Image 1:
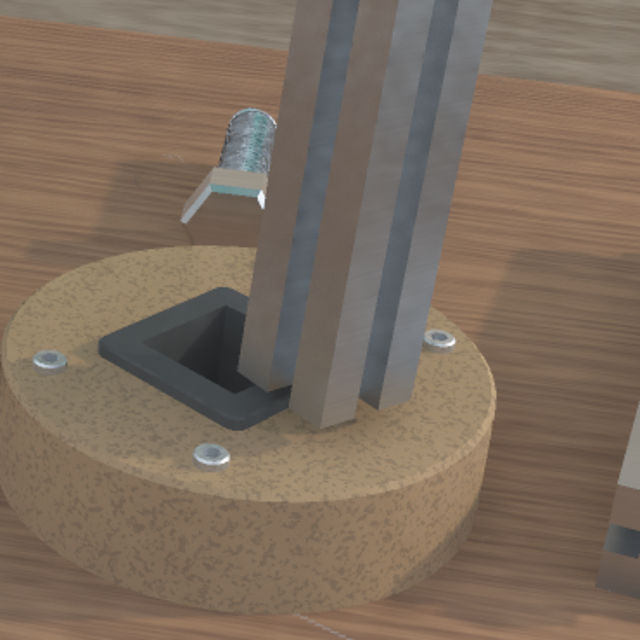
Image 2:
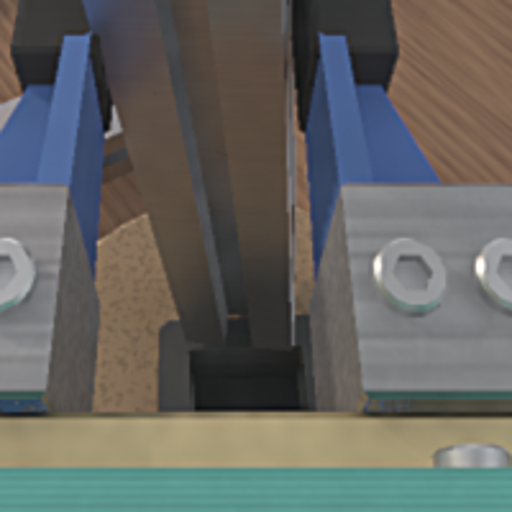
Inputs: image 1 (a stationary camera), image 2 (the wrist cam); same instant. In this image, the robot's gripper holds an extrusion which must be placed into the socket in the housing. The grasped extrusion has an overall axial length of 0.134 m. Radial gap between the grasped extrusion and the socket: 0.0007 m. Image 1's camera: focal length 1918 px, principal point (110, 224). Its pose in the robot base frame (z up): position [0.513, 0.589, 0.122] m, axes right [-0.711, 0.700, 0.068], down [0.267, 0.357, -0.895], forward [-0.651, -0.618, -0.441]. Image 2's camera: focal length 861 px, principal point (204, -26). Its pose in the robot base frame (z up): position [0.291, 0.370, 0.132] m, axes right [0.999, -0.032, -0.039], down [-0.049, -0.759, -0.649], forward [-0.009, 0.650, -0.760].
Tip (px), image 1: (323, 385)
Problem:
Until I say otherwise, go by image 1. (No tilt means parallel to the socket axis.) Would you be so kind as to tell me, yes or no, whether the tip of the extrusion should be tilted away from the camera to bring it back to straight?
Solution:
Yes
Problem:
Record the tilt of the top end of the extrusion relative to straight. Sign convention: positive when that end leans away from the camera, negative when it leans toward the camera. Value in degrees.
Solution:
2°
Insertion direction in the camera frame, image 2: [0.04, 0.65, 0.76]
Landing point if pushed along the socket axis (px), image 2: (243, 296)
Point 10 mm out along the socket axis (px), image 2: (249, 393)
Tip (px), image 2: (242, 292)
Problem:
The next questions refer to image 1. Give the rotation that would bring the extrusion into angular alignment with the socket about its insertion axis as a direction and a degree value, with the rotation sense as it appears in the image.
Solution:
anticlockwise 8 deg
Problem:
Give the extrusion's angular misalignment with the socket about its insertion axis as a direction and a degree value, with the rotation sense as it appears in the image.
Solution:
clockwise 8 deg
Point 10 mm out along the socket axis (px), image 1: (236, 295)
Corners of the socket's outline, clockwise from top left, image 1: (141, 342), (226, 304), (319, 353), (235, 394)
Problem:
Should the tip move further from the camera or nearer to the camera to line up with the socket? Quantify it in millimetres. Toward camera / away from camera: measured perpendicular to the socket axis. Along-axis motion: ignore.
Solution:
Further, 12.4 mm
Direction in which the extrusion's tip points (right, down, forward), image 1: [-0.11, 0.90, 0.42]
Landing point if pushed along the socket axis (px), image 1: (322, 397)
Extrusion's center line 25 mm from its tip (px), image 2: (235, 237)
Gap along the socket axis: 2.2 mm
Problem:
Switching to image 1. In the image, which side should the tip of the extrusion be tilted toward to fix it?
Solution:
Right
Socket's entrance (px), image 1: (230, 347)
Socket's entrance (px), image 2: (249, 409)
